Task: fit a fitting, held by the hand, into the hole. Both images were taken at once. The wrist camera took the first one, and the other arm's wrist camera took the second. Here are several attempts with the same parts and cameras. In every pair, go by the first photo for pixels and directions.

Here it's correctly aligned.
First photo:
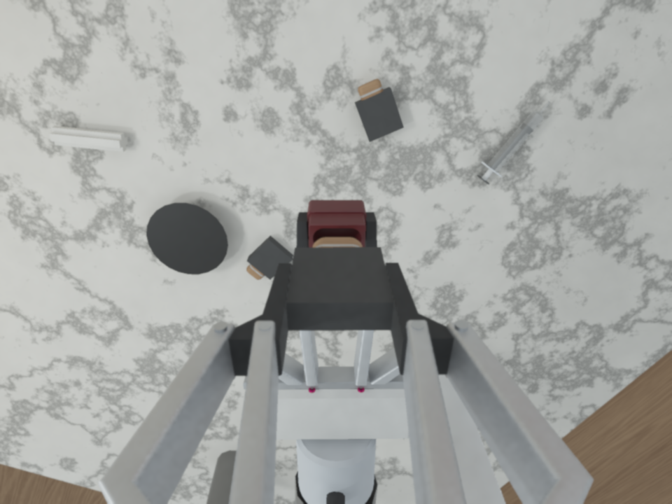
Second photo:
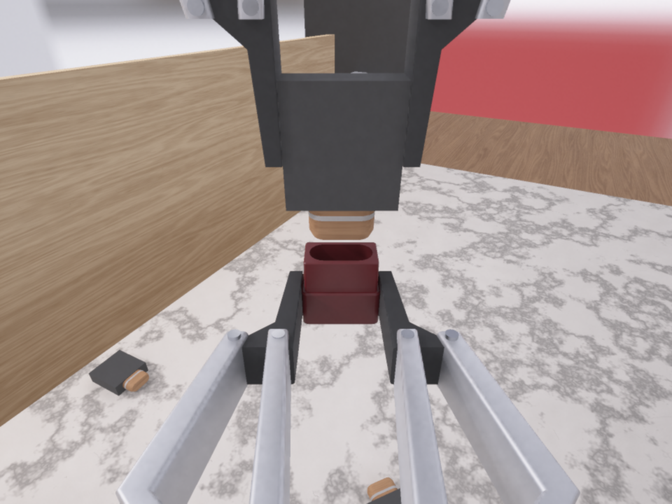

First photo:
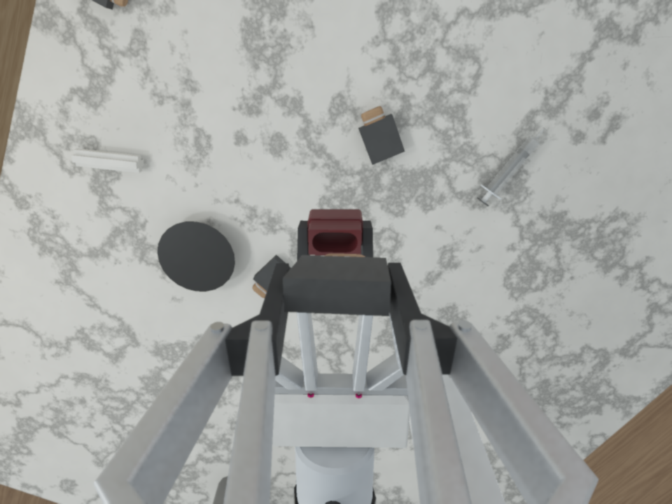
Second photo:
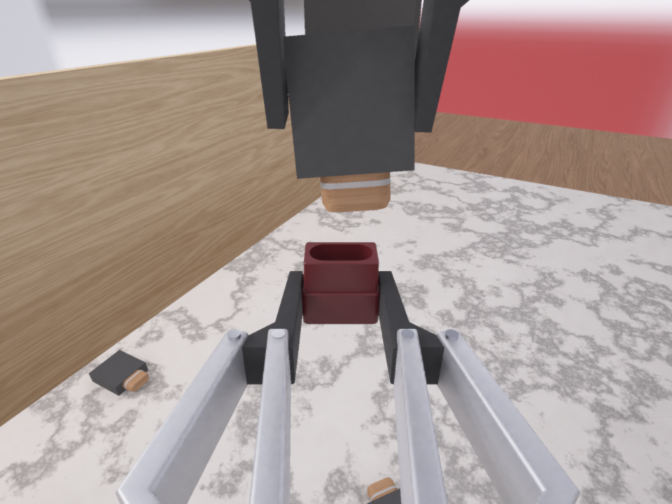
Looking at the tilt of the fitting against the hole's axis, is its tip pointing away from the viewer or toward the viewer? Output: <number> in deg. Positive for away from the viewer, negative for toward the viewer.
13.7
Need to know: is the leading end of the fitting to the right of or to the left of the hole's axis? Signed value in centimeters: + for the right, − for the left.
0.6
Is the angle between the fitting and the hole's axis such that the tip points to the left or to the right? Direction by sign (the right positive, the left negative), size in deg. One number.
4.1
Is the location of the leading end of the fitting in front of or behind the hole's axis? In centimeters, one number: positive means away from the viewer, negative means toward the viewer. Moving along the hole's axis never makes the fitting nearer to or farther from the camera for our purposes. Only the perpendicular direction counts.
0.3
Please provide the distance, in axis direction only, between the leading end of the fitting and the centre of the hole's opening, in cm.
2.2 cm
